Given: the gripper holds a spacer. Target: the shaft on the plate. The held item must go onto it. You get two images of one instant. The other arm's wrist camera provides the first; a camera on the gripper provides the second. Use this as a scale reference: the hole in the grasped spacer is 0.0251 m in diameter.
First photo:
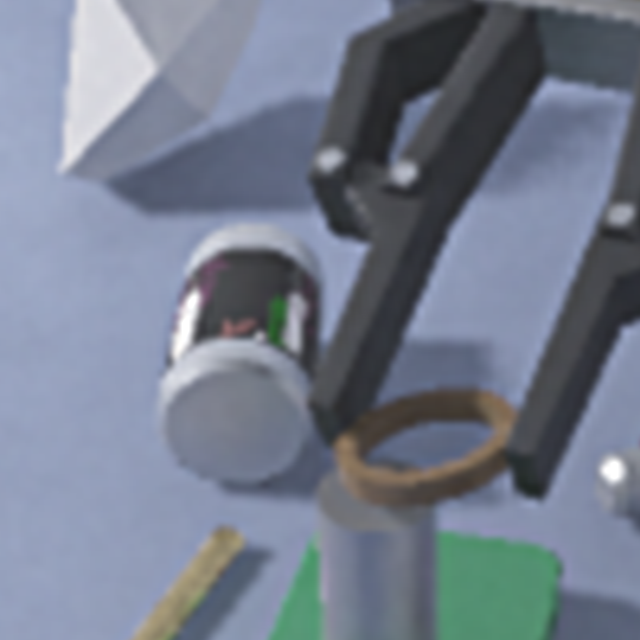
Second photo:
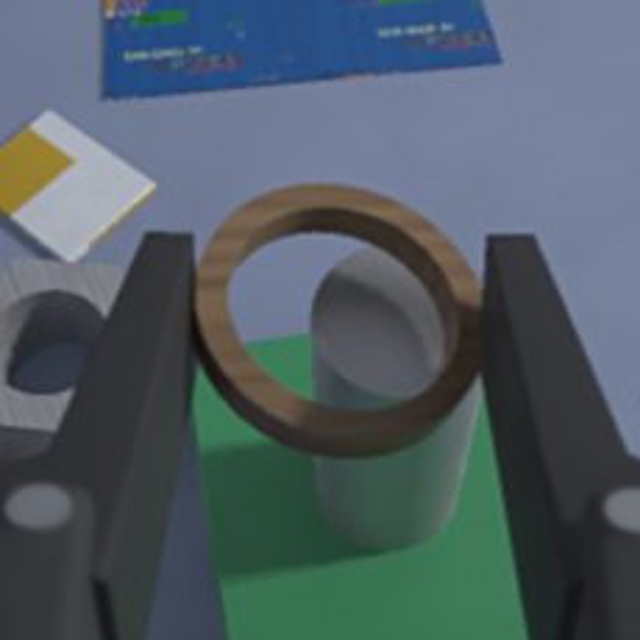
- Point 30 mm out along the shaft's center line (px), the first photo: (372, 348)
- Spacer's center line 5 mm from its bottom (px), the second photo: (345, 303)
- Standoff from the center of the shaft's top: 6.4 mm
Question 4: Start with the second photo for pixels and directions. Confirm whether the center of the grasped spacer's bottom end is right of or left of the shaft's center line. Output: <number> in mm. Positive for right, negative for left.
-7.7
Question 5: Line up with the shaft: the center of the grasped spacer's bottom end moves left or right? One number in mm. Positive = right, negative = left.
+7.7
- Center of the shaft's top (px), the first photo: (377, 494)
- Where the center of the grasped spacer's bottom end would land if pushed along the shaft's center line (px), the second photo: (334, 357)
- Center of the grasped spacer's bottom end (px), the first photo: (432, 458)
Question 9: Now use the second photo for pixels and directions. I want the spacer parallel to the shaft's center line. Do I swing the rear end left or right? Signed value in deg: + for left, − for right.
+14
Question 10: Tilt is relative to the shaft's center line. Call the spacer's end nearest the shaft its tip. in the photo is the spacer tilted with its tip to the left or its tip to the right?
left
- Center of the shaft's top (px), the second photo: (403, 316)
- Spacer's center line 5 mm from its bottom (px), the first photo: (425, 433)
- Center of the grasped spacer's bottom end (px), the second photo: (334, 327)
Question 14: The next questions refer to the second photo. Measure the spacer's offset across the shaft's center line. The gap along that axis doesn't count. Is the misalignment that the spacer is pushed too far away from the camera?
No
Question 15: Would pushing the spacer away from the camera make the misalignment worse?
No
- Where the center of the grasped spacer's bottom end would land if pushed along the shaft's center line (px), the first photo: (432, 487)
